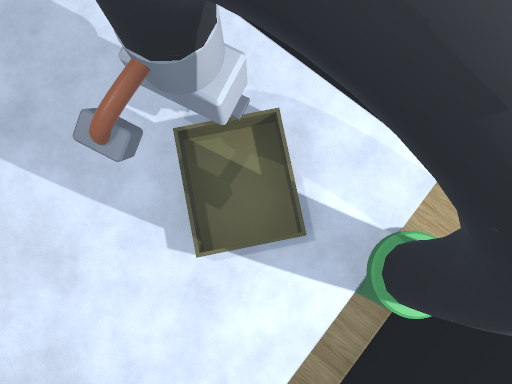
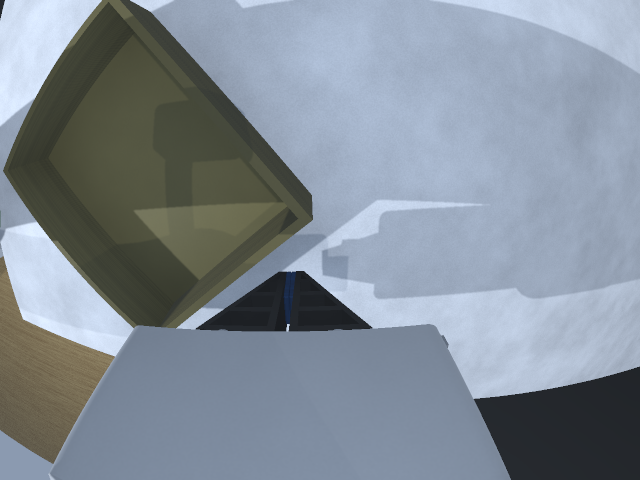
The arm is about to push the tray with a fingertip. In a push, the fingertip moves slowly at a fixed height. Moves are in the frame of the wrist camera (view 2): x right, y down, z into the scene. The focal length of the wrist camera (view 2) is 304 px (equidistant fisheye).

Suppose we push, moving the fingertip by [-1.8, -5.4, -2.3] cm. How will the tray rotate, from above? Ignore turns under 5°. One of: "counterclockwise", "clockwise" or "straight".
counterclockwise

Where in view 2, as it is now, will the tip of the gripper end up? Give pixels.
[246, 164]

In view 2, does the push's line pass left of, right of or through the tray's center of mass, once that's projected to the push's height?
Right of it
